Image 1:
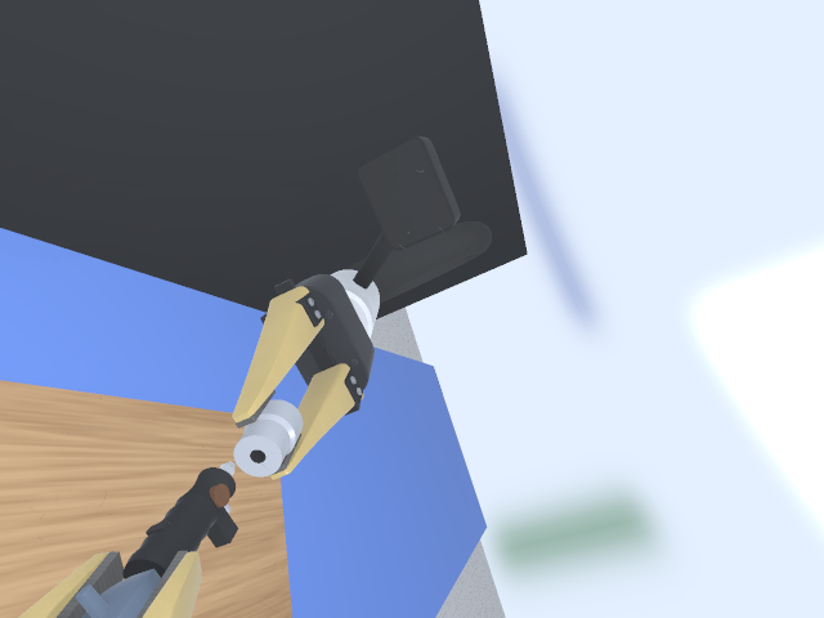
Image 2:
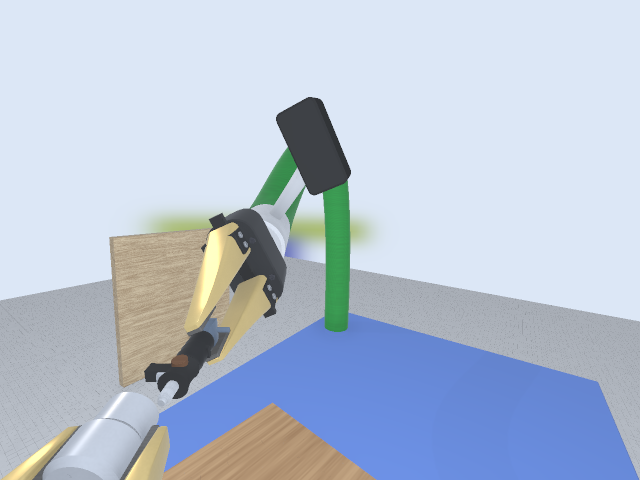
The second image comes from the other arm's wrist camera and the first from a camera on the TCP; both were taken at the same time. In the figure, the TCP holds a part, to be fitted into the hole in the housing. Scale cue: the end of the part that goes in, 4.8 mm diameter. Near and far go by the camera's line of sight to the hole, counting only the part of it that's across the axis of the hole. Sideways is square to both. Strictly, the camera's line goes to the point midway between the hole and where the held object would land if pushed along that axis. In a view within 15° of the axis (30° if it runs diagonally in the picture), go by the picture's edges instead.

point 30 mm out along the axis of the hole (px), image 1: (217, 525)
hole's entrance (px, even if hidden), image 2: (132, 413)
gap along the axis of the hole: 8.1 mm
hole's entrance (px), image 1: (257, 456)
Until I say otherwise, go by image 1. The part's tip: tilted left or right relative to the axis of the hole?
right
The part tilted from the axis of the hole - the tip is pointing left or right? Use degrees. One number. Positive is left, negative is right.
-2
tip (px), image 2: (160, 403)
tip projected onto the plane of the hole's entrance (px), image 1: (241, 449)
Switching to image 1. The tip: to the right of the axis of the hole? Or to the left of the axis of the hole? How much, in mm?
left, 6.3 mm
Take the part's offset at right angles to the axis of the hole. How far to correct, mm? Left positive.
-6.3 mm
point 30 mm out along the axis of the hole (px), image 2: (173, 354)
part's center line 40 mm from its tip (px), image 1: (146, 579)
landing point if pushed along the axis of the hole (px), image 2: (149, 422)
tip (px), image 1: (230, 465)
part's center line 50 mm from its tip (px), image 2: (210, 329)
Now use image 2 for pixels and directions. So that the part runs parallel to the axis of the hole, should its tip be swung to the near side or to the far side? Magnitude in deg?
far side, 1 degree
